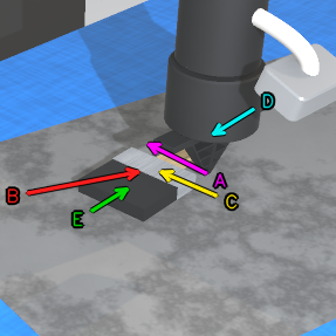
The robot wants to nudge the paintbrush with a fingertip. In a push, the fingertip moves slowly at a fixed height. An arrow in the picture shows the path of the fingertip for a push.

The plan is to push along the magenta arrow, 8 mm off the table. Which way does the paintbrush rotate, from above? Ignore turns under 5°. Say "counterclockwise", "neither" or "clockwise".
counterclockwise
